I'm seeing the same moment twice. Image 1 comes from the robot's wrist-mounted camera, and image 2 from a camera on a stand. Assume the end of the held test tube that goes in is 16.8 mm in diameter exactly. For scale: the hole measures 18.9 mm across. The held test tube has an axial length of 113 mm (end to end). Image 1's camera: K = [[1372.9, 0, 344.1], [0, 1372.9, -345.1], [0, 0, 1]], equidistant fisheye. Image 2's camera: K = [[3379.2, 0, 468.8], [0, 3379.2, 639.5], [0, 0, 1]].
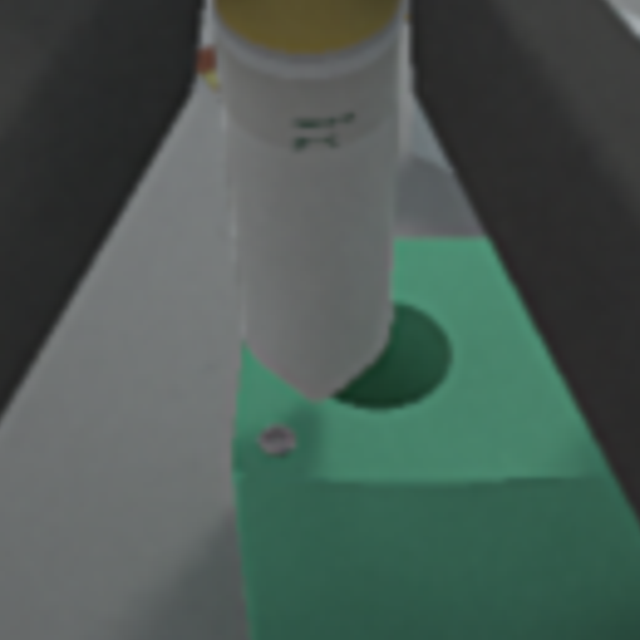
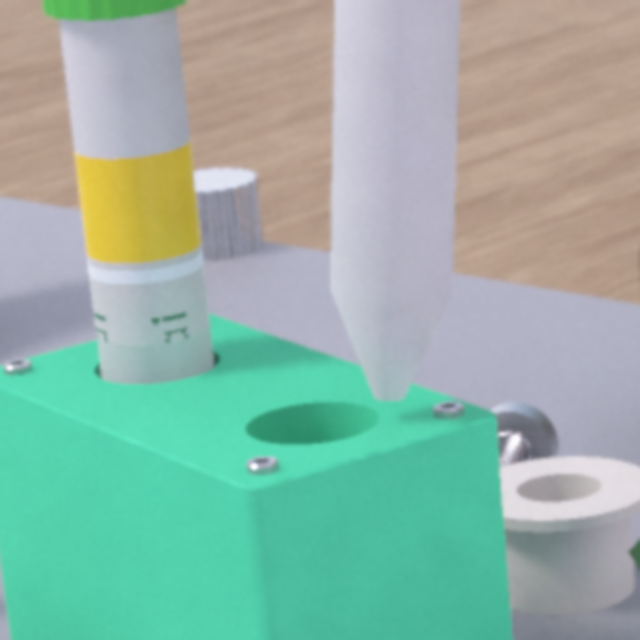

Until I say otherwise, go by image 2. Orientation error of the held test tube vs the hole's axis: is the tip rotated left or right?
Left
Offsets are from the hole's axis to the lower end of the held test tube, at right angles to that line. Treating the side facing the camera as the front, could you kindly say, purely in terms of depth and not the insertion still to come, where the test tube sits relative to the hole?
In front of it
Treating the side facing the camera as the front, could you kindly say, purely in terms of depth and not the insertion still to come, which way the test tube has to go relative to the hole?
Toward the back
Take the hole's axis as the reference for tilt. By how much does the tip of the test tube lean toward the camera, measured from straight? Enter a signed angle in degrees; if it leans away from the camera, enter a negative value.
4°
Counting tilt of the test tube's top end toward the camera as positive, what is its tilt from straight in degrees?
-4°
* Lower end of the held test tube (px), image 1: (317, 386)
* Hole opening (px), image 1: (378, 353)
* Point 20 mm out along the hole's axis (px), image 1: (380, 249)
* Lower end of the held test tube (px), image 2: (389, 397)
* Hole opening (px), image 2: (312, 423)
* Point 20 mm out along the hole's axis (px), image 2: (299, 285)
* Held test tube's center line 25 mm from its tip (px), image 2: (392, 219)
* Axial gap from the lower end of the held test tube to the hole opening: 3.2 mm
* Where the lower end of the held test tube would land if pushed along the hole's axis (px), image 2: (391, 419)
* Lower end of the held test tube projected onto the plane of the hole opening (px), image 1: (318, 402)
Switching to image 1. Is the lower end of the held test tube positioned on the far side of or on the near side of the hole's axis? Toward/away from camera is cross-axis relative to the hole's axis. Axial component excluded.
Near side
